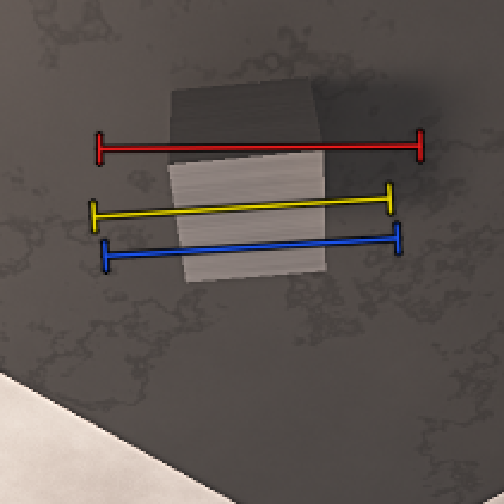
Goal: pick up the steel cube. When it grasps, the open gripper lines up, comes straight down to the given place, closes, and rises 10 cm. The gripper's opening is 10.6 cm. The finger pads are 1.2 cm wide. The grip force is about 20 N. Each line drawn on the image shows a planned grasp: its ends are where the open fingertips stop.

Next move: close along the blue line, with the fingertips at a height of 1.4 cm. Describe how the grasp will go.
The fingers miss it, and close on air.
